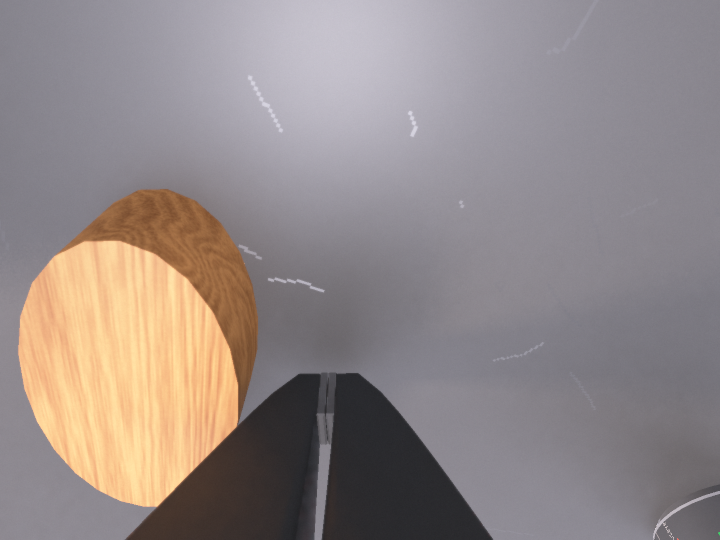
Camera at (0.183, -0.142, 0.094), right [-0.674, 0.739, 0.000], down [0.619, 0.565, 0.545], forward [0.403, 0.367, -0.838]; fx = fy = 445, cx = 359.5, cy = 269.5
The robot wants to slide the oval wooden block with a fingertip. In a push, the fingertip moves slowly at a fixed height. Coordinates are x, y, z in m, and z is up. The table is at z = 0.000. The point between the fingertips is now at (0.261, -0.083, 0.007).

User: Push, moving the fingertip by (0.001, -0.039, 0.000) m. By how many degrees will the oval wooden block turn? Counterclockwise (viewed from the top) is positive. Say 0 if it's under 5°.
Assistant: 31
